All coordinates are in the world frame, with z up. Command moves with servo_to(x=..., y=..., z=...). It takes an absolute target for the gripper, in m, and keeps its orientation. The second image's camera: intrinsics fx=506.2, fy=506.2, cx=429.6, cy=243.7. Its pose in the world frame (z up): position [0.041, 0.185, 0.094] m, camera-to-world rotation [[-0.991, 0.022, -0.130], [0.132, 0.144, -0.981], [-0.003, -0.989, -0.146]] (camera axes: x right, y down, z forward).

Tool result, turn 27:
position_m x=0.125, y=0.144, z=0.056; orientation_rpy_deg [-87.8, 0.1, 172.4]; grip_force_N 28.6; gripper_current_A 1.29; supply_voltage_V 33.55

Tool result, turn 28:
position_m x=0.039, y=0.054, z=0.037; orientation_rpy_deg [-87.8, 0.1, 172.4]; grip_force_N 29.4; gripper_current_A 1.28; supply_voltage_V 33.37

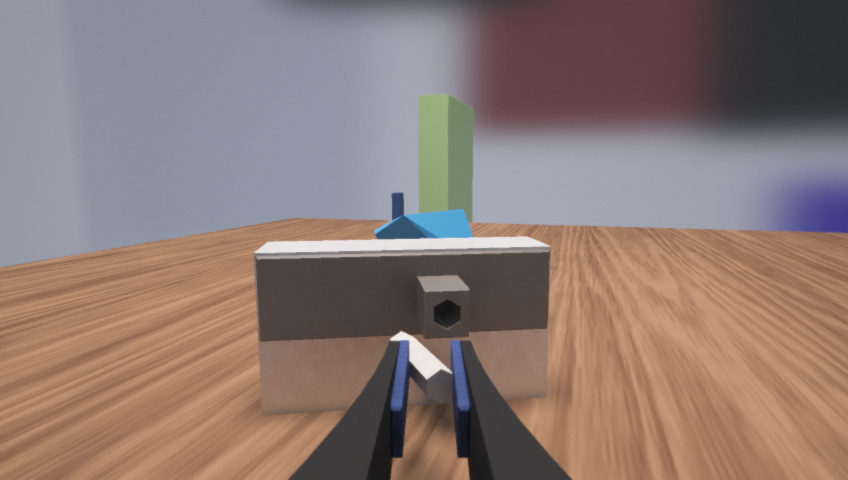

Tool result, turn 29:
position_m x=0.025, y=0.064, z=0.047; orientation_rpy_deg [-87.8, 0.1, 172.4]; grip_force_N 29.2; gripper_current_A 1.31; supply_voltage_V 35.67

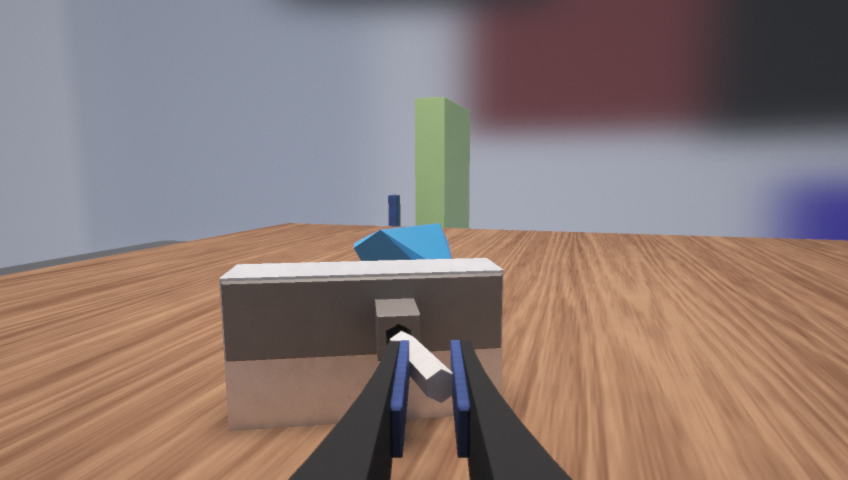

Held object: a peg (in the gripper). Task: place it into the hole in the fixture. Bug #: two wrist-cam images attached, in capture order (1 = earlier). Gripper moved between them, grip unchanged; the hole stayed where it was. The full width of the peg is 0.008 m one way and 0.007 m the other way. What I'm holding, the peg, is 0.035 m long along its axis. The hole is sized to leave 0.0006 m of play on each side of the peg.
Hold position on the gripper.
servo_to(x=0.025, y=0.064, z=0.047)
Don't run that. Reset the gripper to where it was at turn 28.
servo_to(x=0.039, y=0.054, z=0.037)
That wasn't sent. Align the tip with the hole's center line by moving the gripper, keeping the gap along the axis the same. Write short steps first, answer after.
Now at x=0.025, y=0.064, z=0.047
Move by x=0.000, y=0.000, z=-0.003
x: 0.025 + 0.000 = 0.025
y: 0.064 + 0.000 = 0.064
z: 0.047 - 0.003 = 0.044
Answer: servo_to(x=0.025, y=0.064, z=0.044)
